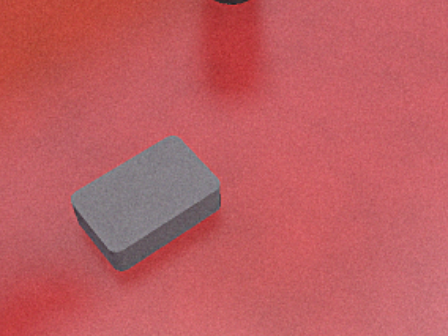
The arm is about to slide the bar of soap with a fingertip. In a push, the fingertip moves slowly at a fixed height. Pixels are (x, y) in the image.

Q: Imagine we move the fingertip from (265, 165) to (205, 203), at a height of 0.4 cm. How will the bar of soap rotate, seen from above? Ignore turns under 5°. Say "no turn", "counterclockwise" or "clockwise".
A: clockwise
